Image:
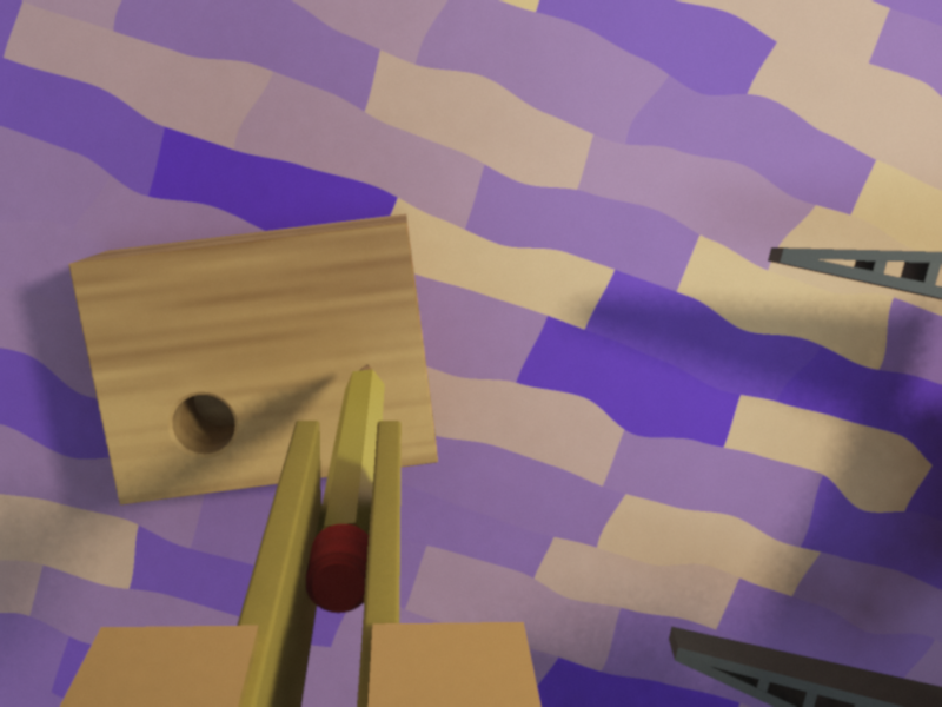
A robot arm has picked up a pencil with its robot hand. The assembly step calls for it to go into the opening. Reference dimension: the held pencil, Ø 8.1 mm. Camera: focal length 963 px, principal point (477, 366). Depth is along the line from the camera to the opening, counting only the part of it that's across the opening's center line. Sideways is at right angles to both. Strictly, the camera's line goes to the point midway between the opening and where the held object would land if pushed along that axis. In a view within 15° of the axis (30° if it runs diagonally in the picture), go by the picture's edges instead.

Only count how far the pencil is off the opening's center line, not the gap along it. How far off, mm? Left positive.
-27.1 mm
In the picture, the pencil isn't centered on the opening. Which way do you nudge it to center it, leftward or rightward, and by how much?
Leftward, 27.1 mm
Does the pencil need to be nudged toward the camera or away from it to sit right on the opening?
Away from it
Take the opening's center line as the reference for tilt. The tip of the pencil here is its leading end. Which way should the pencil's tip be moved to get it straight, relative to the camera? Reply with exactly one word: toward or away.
away
